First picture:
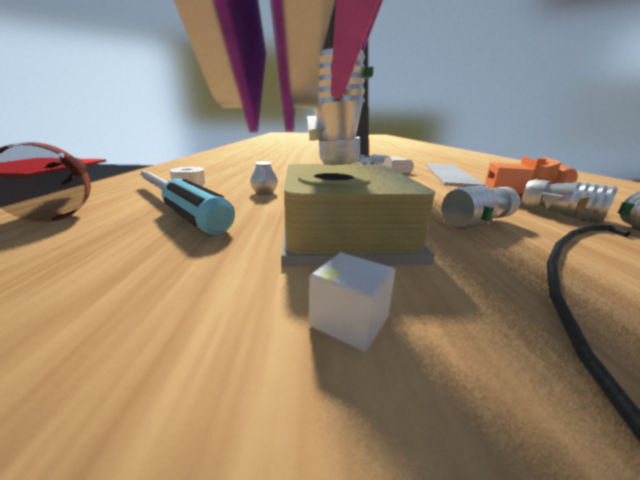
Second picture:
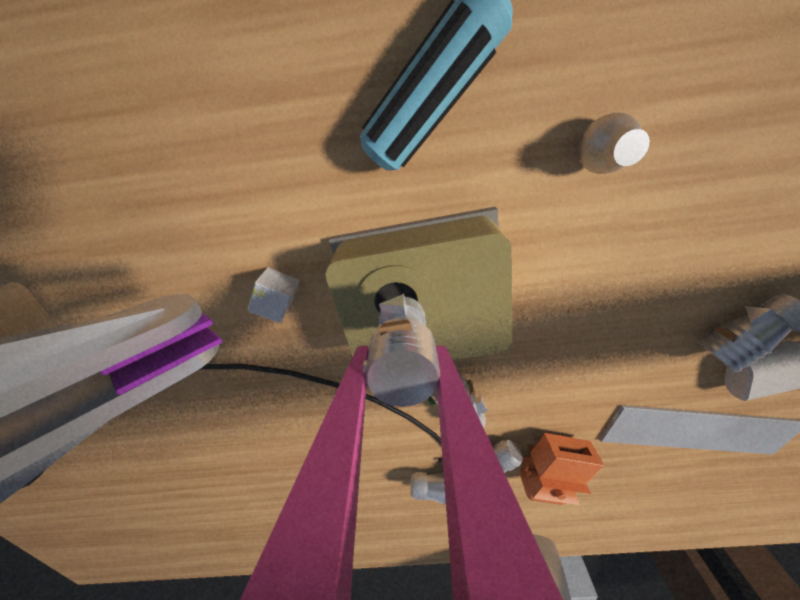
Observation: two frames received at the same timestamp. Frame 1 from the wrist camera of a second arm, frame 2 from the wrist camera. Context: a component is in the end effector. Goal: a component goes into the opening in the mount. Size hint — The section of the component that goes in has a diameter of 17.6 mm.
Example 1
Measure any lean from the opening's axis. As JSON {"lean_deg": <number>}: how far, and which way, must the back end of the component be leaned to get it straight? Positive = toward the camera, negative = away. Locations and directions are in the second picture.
{"lean_deg": -5}
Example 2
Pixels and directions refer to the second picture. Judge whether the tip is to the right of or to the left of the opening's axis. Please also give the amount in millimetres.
right, 2.5 mm
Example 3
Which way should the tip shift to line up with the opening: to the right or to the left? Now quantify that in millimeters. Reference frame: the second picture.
left, 2.5 mm
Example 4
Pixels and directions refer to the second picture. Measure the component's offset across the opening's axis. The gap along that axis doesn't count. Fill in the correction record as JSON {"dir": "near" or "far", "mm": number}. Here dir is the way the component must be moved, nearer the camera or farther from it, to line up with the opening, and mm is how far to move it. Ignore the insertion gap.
{"dir": "near", "mm": 2.2}
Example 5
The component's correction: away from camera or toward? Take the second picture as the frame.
Toward the camera.
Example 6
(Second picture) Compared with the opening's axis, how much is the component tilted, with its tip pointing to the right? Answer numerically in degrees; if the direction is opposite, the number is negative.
0
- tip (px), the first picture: [339, 162]
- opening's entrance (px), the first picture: [333, 176]
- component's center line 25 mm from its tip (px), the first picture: [337, 99]
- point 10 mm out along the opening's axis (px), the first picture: [334, 152]
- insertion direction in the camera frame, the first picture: [-0.02, 0.92, 0.39]
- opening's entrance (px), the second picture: [396, 301]
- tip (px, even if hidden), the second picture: [402, 313]
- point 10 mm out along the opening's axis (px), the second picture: [395, 314]
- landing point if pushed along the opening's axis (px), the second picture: [402, 306]
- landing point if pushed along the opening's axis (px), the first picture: [338, 175]
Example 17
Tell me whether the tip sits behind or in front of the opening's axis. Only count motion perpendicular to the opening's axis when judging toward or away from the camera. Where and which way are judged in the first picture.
behind
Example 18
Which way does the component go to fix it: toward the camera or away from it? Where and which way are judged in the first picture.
Toward the camera, 2.4 mm.
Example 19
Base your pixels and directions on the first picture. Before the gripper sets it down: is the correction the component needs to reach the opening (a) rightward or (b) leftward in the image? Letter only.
b
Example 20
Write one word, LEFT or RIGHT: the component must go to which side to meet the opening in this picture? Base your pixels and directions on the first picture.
LEFT
